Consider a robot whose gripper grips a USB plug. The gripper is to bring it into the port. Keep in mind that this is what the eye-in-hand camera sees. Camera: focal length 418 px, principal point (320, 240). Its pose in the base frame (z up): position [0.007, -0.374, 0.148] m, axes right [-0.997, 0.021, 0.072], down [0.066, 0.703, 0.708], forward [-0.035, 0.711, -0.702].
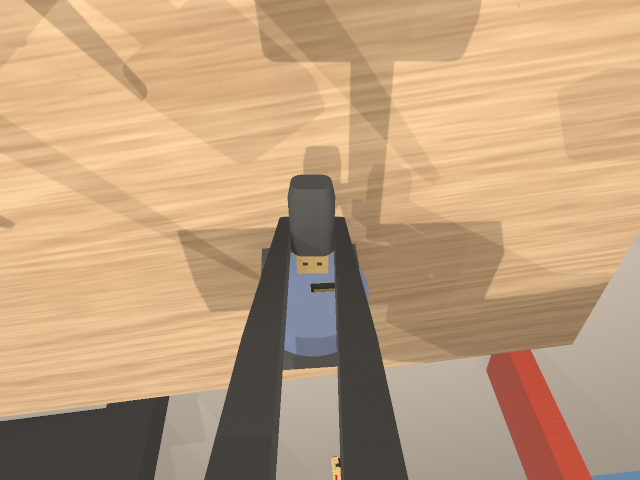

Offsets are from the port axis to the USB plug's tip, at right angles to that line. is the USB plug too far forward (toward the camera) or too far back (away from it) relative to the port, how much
too far forward, 3.7 mm
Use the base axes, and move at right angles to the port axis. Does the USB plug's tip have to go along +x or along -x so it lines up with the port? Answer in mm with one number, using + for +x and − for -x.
-5.3
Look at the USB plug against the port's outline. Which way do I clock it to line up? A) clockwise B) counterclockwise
B
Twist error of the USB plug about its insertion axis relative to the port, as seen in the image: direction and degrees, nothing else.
clockwise 4°
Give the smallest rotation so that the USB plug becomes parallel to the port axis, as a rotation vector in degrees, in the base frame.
[0, 0, 0]
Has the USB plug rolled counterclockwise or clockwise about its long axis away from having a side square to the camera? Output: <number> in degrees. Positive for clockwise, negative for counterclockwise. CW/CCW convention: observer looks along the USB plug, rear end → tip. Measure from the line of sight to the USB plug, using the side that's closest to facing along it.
1
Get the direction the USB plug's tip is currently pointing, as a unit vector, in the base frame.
[0.02, 1.00, 0.00]
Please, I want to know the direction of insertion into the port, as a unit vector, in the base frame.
[0.02, 1.00, 0.00]
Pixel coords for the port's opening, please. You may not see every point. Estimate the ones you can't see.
(325, 287)
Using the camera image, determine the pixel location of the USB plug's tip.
(312, 269)
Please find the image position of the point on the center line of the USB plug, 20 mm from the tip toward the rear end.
(312, 232)
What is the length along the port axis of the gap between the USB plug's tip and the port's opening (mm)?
16.0
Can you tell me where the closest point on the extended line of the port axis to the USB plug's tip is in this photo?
(325, 262)
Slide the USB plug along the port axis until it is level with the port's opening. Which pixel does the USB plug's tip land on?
(313, 294)
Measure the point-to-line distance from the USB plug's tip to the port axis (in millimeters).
6.3
